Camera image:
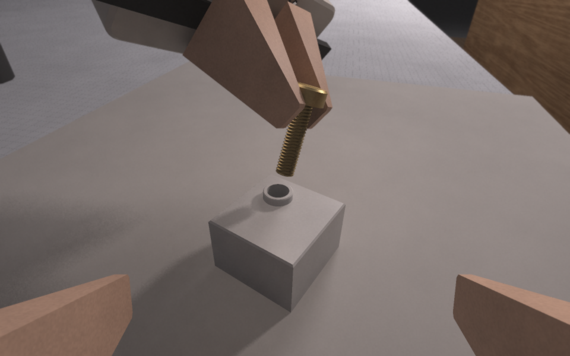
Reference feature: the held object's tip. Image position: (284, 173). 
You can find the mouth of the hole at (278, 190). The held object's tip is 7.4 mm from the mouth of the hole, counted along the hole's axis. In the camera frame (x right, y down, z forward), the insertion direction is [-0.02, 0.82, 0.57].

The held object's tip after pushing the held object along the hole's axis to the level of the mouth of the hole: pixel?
(284, 187)
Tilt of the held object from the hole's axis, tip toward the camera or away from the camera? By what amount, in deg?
toward, 14°
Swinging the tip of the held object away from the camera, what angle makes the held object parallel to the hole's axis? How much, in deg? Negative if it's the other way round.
14
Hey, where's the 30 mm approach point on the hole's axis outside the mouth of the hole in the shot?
(278, 126)
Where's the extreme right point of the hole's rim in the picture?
(289, 190)
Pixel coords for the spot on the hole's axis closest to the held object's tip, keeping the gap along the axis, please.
(278, 176)
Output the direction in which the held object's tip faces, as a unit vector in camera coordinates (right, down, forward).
[-0.26, 0.91, 0.33]
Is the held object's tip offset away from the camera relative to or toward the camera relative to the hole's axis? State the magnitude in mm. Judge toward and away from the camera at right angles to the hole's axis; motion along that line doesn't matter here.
away, 2.2 mm
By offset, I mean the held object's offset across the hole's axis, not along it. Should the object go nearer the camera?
Yes
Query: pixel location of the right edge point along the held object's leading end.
(293, 175)
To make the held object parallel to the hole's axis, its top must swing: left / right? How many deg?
left, 14°
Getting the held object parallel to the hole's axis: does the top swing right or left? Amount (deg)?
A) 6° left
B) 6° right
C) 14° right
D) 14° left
D
